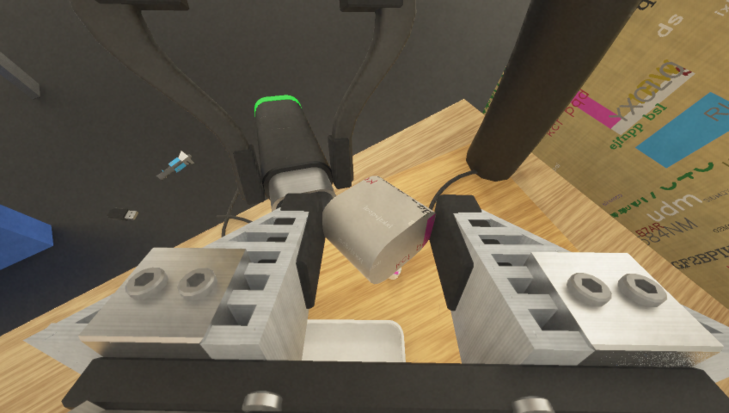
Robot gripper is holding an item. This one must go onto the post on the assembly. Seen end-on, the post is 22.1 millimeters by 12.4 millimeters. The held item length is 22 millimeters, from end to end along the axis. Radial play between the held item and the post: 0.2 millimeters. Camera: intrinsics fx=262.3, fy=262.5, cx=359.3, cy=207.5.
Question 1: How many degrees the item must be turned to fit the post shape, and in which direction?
5° clockwise

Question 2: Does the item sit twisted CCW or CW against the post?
It sits twisted 5° CCW.

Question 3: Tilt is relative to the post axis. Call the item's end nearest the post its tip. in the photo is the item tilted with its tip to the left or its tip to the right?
left

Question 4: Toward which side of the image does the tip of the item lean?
Left

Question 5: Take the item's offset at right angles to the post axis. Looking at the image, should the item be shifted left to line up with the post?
Yes

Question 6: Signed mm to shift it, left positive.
14.7 mm

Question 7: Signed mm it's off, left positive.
-14.7 mm

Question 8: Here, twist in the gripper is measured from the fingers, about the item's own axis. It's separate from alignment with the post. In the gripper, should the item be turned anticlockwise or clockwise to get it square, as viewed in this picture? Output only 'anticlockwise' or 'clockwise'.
clockwise

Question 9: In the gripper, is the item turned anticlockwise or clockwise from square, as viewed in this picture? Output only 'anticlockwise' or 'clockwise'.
anticlockwise

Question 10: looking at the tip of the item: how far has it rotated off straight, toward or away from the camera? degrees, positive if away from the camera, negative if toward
-7°
